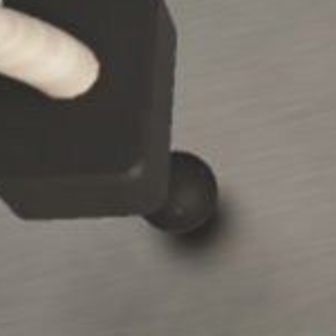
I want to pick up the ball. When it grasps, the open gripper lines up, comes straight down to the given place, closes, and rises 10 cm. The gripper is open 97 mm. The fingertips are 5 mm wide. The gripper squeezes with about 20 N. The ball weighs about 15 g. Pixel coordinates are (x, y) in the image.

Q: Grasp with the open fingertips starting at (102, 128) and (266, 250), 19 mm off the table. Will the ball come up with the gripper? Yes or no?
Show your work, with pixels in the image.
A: Way in: clear.
The fingers overlap it by 17 mm from their tips.
Width at the pads: 35 mm
Once gripped, the pads press on it about 10° from head-on.
Weight: about 15 g
Center of mass: (176, 191), 3 mm horizontally from the middle of where it's gripped
The pads can hold that.
Answer: Yes
